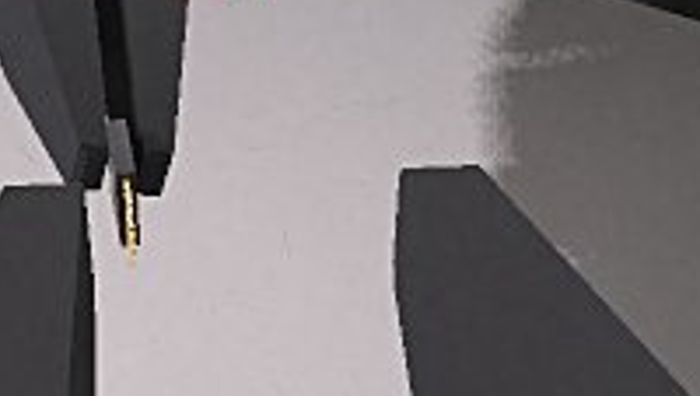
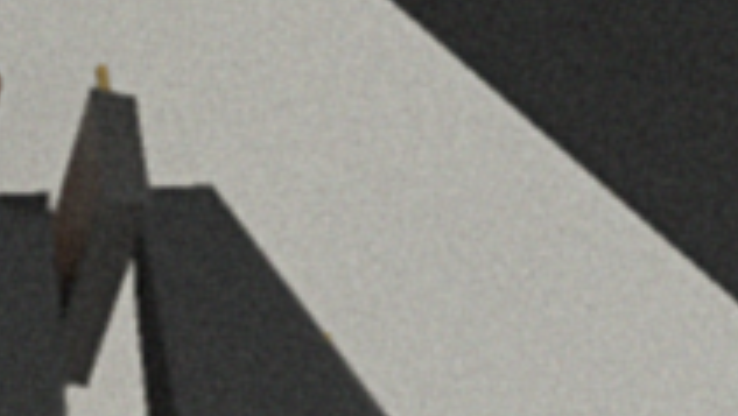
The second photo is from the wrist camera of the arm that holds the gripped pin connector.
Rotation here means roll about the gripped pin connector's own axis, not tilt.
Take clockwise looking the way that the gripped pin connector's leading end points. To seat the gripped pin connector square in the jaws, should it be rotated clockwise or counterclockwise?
counterclockwise
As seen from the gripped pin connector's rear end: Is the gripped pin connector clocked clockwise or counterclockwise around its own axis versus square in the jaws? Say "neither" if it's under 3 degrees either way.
clockwise
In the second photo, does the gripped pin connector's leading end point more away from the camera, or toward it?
away
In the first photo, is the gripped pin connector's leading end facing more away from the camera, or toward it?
toward
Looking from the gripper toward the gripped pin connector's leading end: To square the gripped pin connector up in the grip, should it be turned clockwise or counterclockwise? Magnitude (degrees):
15 degrees counterclockwise
